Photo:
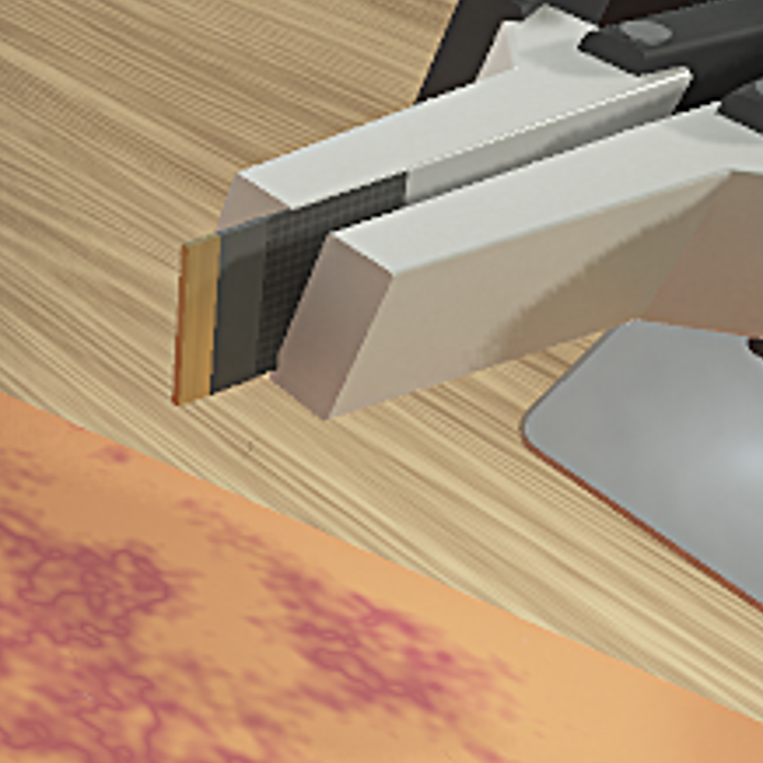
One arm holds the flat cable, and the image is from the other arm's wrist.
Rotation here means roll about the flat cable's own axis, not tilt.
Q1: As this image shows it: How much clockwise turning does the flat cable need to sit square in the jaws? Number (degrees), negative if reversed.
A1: 15
